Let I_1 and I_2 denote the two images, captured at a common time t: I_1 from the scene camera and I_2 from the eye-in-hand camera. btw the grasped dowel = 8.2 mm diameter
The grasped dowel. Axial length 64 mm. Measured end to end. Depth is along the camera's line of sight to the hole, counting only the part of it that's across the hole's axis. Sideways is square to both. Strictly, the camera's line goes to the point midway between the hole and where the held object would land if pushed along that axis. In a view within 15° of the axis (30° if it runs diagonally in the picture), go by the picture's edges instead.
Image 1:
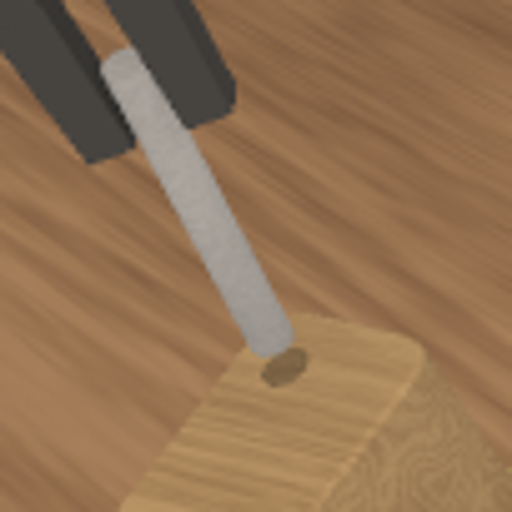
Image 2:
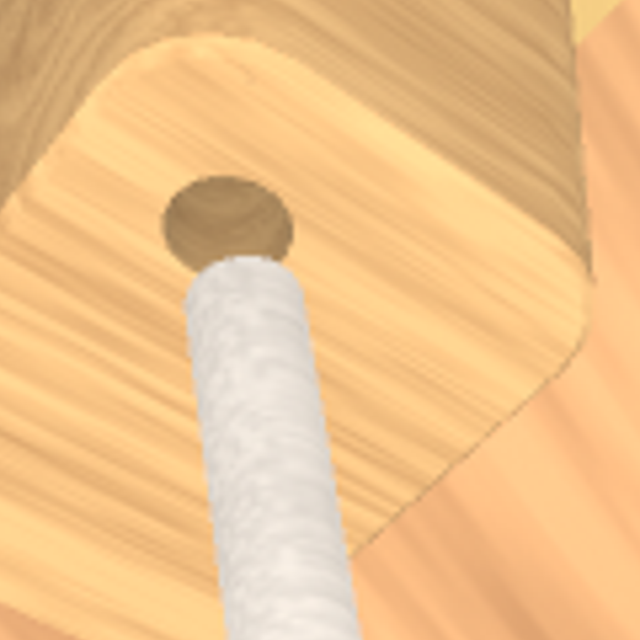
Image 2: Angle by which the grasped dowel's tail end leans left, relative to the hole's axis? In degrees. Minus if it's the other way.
-7

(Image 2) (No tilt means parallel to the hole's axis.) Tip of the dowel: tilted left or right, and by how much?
Left by 7°
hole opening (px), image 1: (285, 367)
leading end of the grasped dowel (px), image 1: (272, 340)
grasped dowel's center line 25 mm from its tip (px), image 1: (217, 236)
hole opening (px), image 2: (227, 229)
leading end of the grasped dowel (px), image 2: (244, 304)
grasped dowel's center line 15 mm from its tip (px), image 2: (267, 462)
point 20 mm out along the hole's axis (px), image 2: (218, 436)
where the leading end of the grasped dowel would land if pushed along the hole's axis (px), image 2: (247, 235)
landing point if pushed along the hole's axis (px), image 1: (291, 366)

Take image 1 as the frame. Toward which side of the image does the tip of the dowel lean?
Left

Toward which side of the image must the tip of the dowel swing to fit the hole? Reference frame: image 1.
Right
